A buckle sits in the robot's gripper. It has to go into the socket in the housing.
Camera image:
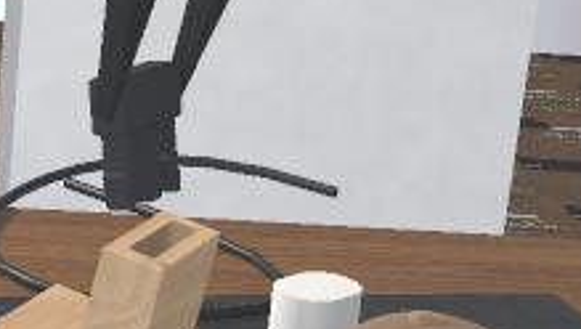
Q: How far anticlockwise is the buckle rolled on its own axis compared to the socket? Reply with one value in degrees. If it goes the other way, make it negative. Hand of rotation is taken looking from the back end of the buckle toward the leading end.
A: -6
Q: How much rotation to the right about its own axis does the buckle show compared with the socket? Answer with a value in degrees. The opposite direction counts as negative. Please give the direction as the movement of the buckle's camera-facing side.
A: -6
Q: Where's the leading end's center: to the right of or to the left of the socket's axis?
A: Left
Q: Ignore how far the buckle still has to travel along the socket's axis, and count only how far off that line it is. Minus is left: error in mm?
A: -8.1 mm
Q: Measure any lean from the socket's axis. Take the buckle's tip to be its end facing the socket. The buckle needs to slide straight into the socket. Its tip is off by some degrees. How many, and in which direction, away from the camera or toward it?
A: 9 degrees, toward the camera.
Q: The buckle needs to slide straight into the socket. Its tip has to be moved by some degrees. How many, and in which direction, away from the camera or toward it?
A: 9 degrees, away from the camera.
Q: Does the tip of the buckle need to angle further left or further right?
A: Further left
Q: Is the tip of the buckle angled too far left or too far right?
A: Too far right
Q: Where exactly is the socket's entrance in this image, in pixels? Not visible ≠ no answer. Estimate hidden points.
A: (163, 239)
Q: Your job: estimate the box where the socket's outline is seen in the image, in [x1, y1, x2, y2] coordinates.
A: [127, 220, 198, 259]
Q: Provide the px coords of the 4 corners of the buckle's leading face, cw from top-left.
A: (106, 210), (157, 189), (180, 190), (130, 211)
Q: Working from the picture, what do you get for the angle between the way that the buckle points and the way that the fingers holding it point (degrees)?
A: 24°
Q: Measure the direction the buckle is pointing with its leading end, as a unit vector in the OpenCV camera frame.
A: [0.09, 0.98, 0.17]
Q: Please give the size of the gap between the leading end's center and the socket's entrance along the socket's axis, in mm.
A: 10.4 mm
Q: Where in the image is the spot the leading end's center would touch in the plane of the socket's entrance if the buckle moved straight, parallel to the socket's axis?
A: (135, 233)
